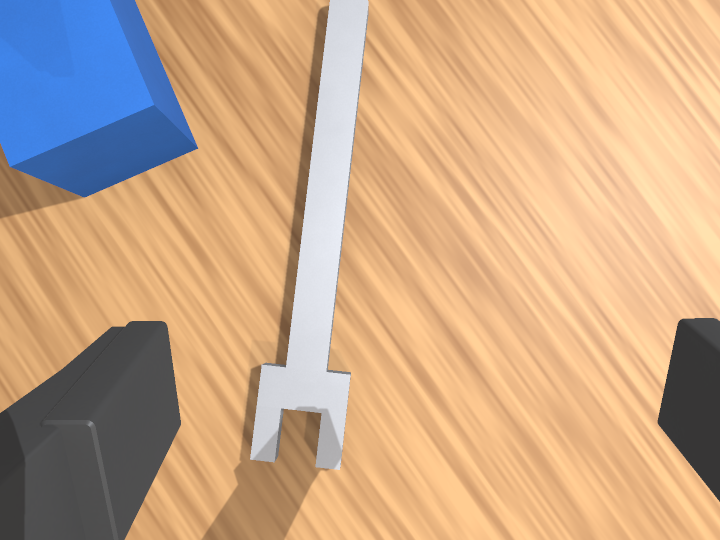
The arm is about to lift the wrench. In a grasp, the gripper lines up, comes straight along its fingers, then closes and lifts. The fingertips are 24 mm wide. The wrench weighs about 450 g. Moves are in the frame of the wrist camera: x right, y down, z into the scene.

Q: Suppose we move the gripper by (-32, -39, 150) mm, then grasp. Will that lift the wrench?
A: Yes.

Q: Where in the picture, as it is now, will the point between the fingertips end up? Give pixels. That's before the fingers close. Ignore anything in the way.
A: (320, 236)

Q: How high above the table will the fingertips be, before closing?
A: 13 mm

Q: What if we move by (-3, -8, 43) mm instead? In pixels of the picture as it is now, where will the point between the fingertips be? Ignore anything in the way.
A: (394, 321)

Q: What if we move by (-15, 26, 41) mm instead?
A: (353, 439)

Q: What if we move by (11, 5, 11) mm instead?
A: (460, 384)

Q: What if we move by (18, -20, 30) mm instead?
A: (475, 278)

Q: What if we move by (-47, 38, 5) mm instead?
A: (208, 535)

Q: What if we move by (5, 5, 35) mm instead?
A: (425, 367)
